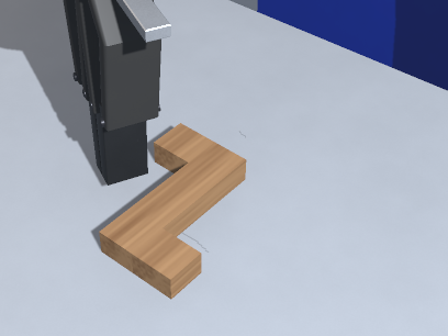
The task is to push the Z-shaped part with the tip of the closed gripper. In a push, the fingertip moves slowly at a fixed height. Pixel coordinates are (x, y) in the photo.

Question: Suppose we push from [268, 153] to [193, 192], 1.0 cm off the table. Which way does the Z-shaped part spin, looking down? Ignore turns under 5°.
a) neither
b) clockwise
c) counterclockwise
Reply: a
